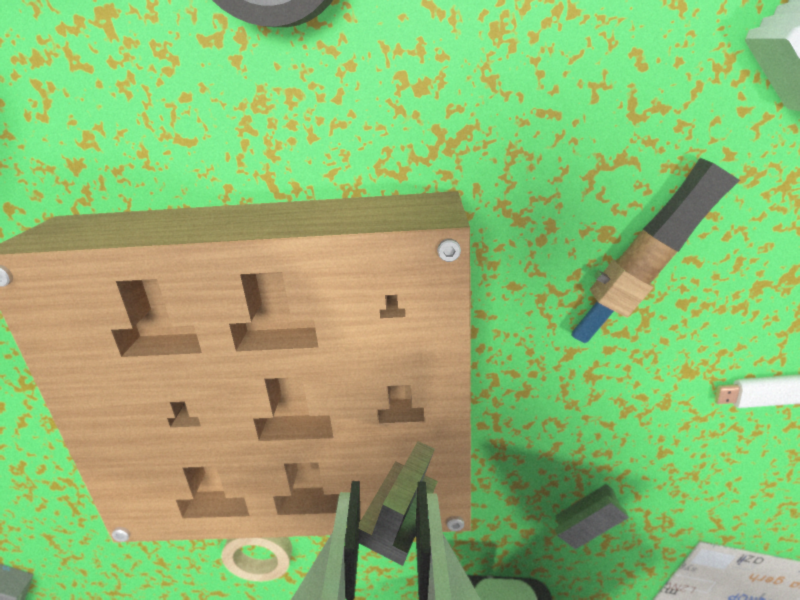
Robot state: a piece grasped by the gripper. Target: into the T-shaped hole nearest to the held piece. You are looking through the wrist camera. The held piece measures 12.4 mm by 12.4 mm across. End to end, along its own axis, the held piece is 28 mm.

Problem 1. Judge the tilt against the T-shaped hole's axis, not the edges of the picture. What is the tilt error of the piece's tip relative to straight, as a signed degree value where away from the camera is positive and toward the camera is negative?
+13.1°

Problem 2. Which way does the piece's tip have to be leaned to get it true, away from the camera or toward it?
Toward

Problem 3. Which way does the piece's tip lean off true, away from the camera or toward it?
Away

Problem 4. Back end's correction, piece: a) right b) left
a

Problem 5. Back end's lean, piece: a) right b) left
b

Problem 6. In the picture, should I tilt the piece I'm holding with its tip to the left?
Yes

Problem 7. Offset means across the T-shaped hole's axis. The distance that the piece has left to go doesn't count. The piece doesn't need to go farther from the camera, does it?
No, it doesn't.

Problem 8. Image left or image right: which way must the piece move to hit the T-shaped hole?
Image left

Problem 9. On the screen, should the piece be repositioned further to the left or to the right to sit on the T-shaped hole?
It should be repositioned further to the left.

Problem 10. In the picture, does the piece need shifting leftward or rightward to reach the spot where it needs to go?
It needs shifting leftward.

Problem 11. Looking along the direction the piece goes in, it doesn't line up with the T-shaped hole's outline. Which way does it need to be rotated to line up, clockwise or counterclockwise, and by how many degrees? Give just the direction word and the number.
counterclockwise 19.2
